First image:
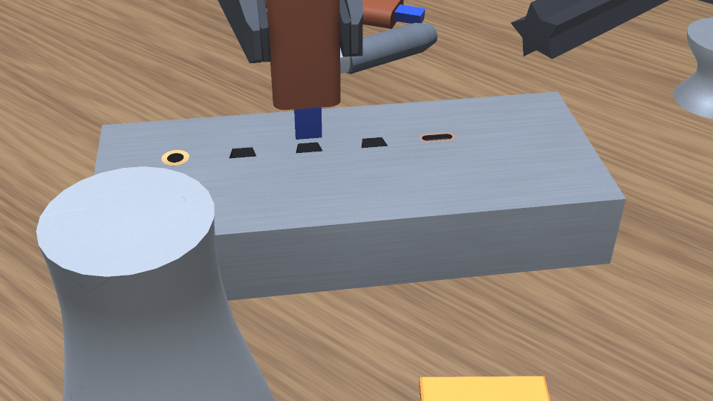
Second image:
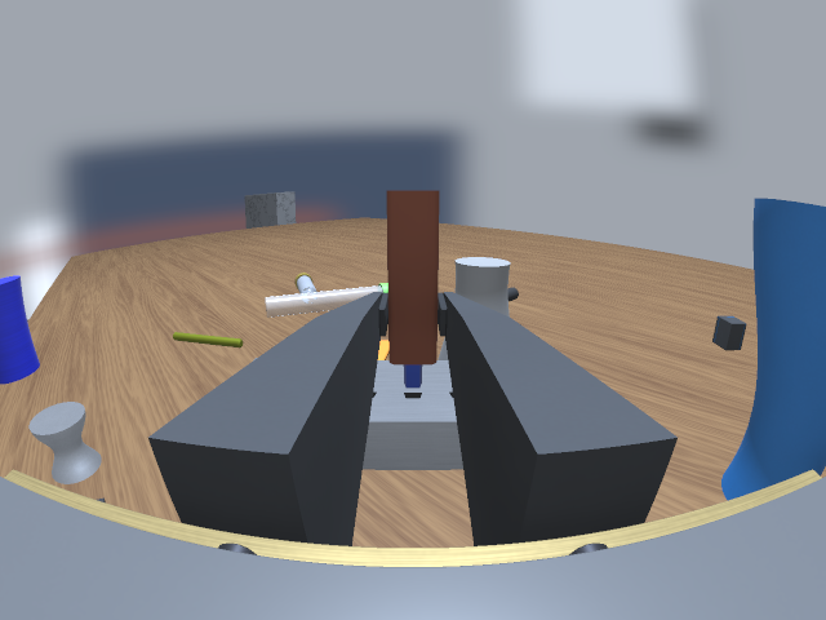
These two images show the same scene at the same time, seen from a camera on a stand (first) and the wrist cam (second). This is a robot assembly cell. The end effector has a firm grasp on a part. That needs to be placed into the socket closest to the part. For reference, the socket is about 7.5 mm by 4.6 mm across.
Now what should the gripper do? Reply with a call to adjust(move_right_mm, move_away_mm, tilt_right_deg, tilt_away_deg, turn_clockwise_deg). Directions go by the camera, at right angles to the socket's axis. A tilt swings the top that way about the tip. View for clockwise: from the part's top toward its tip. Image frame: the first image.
adjust(0.0, 0.0, 0, 0, 0)
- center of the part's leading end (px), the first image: (308, 134)
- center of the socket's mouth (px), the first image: (308, 147)
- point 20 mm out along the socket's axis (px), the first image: (306, 84)
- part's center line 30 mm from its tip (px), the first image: (304, 34)
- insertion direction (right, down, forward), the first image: [0.00, 0.79, 0.61]
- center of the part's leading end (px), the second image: (412, 385)
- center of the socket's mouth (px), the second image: (412, 395)
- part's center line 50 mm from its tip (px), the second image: (412, 256)
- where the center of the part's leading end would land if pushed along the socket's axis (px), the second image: (412, 395)
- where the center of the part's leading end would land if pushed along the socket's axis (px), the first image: (308, 147)
